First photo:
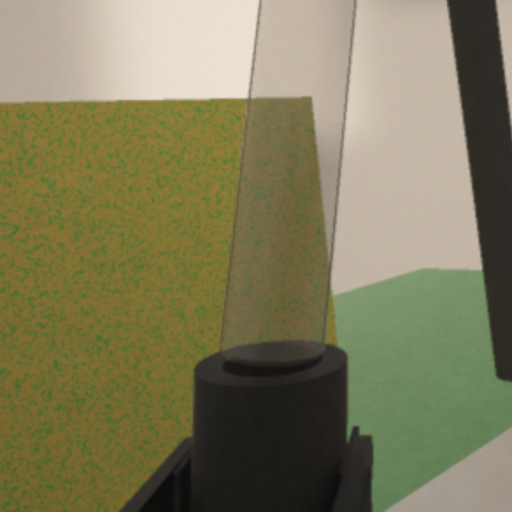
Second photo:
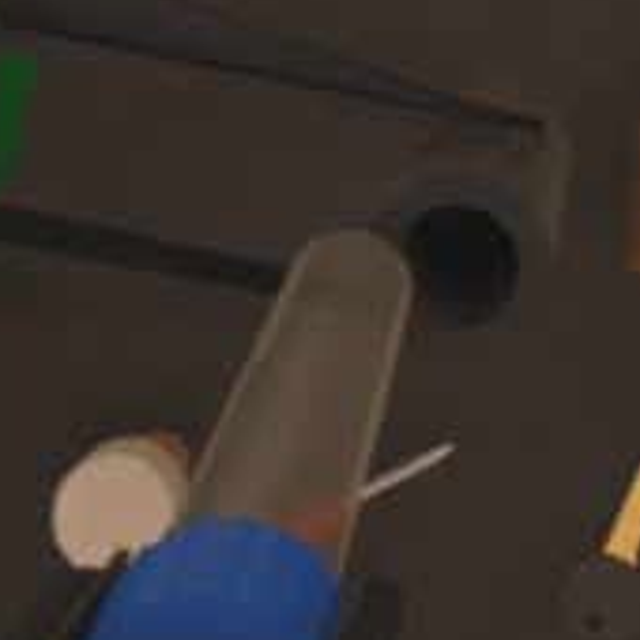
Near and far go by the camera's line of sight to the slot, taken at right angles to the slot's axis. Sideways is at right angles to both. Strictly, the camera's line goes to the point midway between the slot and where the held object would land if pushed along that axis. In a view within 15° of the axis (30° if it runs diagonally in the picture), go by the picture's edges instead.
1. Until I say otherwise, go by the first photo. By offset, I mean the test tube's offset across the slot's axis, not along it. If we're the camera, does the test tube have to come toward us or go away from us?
away from us
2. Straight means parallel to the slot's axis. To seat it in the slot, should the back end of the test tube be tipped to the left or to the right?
left
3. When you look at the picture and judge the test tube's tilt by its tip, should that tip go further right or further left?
The tip should go further right.
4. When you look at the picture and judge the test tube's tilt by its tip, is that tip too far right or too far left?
The tip is too far left.
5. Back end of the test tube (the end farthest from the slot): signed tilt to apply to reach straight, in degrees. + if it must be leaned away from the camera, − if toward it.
-1.9°
